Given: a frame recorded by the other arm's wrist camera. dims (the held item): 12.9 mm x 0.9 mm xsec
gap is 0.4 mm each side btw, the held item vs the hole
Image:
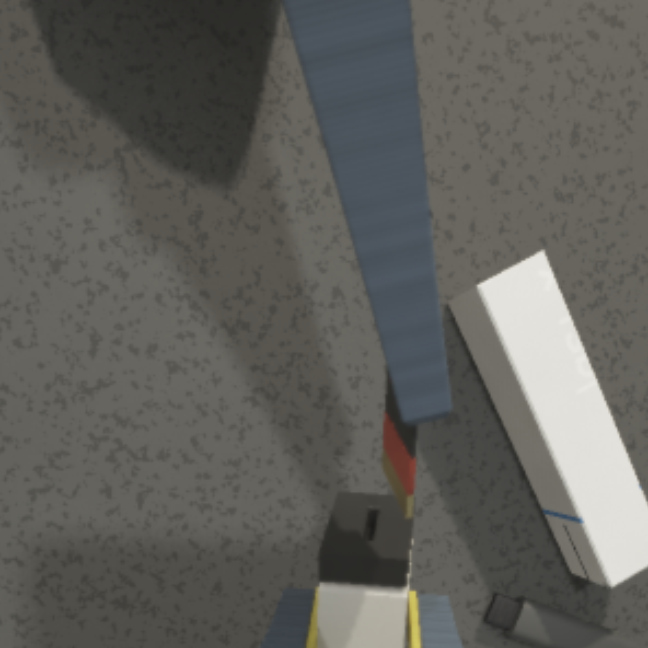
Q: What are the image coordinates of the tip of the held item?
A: x=396, y=491
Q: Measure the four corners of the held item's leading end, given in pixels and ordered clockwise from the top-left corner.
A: x=382, y=467, x=387, y=467, x=412, y=517, x=406, y=518
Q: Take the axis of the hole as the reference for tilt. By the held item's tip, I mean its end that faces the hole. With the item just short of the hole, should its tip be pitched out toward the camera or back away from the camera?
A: Out toward the camera
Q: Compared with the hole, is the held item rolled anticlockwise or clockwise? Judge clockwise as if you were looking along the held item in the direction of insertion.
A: anticlockwise
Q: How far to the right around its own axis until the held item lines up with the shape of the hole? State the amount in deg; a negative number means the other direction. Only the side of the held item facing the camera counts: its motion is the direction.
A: -20.4
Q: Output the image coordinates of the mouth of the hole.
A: x=370, y=522
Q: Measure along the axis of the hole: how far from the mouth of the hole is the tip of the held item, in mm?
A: 10 mm
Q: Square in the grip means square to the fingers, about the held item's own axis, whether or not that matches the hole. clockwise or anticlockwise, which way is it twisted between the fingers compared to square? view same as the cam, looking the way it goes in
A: anticlockwise
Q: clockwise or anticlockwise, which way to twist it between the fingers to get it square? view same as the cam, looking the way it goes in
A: clockwise
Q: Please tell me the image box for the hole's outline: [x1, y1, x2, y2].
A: [362, 506, 378, 539]
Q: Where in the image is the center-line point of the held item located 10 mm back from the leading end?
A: x=399, y=433
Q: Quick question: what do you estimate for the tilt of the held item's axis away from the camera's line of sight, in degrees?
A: 53.8°
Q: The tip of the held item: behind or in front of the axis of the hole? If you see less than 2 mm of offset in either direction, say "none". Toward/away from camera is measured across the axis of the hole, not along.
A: in front
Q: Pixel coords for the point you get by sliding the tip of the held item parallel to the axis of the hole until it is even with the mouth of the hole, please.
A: x=393, y=555
